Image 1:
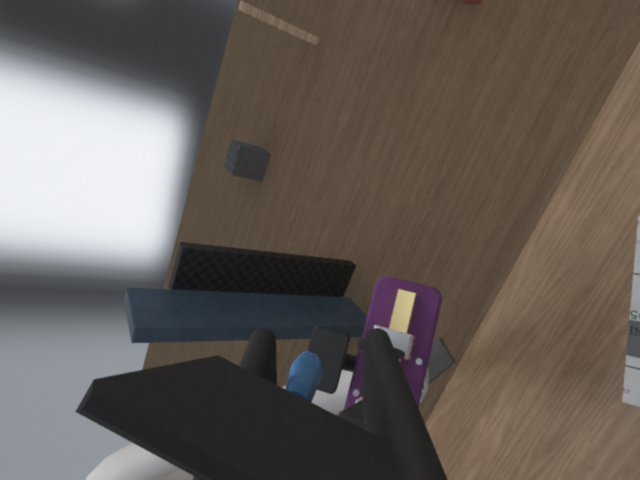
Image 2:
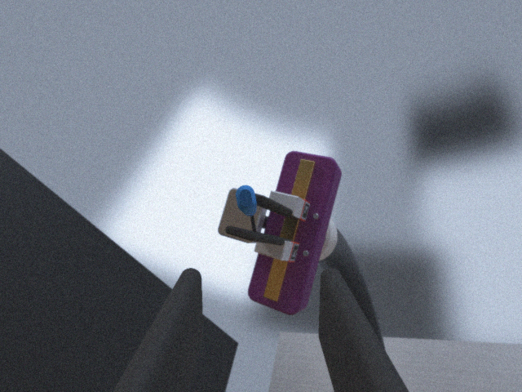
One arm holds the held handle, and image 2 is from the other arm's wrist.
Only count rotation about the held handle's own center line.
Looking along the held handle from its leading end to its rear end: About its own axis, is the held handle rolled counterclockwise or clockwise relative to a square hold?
Counterclockwise

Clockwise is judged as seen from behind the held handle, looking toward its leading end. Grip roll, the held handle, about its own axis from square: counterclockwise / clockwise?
Clockwise
